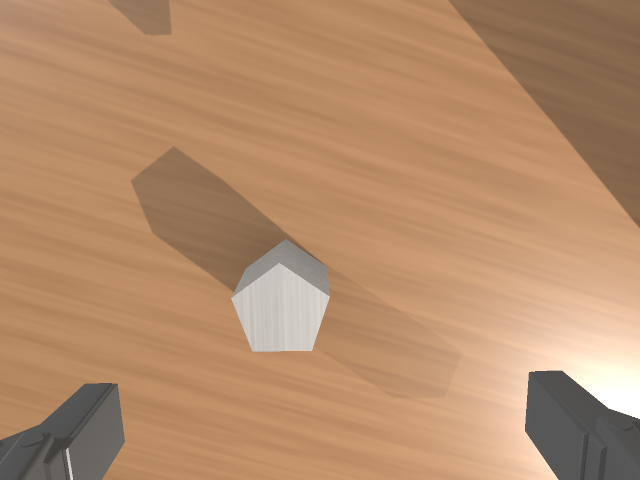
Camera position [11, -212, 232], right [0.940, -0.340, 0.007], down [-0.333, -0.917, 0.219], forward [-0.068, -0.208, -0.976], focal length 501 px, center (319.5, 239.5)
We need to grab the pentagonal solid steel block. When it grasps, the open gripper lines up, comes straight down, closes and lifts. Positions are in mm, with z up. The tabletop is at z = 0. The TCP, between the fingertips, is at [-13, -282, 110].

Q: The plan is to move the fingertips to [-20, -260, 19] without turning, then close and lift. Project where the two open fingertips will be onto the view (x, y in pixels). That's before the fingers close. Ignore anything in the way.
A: [164, 260] and [412, 253]

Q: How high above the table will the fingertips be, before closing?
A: 19 mm

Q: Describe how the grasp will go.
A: It slips out as the fingers close.
